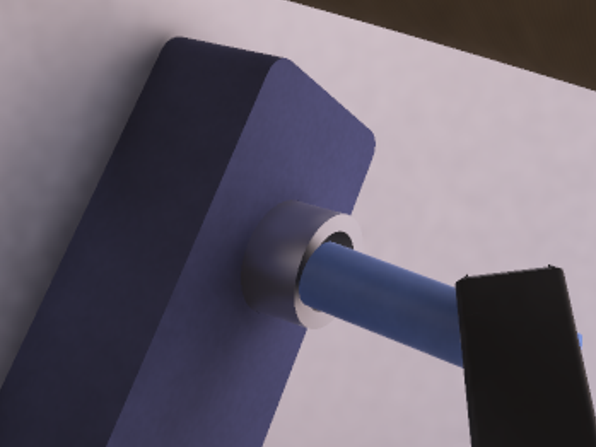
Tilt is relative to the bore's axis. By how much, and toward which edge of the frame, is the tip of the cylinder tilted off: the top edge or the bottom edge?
4° toward the top edge
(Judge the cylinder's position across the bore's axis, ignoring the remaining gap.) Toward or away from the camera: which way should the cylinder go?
Away from the camera
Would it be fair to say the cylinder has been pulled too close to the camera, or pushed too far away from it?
pulled
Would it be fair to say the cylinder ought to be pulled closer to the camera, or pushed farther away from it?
pushed
